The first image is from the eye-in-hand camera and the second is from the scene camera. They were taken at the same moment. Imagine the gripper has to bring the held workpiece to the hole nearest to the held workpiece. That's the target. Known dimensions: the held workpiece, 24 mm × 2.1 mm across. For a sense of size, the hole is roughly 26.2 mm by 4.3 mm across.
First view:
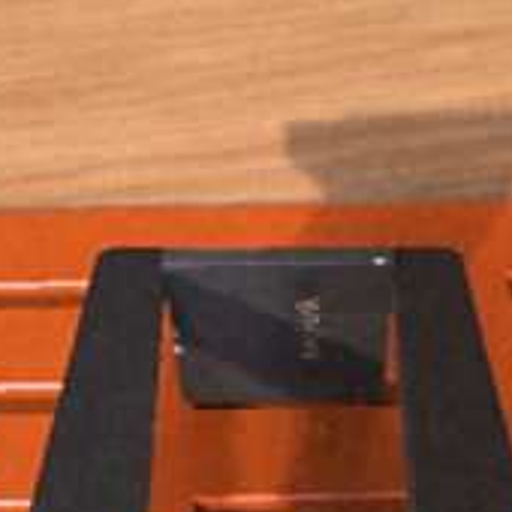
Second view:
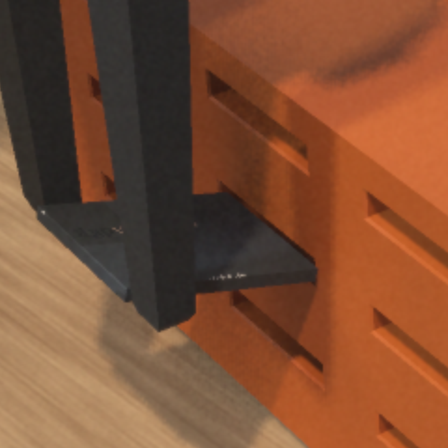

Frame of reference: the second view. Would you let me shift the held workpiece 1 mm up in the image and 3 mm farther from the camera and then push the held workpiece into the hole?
Not yet. Swing the held workpiece's back end 13° down in the image and 12° farther from the camera, pivoting on its leading end. Roll it 2° counterclockwise, as seen from its back end. Then make that move, and guide it straight in.
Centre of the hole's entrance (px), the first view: (304, 392)
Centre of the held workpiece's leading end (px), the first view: (282, 395)
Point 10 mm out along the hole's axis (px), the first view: (305, 332)
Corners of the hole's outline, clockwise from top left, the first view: (196, 382), (411, 377), (414, 402), (196, 407)
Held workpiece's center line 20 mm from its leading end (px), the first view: (279, 312)
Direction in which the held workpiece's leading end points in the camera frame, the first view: [0.04, 0.49, 0.87]
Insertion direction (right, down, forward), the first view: [0.01, 0.74, 0.68]
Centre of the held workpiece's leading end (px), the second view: (271, 235)
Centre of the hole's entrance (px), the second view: (265, 231)
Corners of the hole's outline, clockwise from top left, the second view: (218, 181), (313, 259), (315, 284), (220, 205)
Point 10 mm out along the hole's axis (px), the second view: (207, 254)
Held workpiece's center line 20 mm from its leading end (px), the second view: (154, 246)
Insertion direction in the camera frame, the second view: [0.79, -0.39, 0.47]
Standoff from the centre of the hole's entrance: 1 mm
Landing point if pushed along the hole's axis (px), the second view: (274, 234)
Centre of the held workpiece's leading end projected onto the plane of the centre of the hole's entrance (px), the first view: (282, 398)
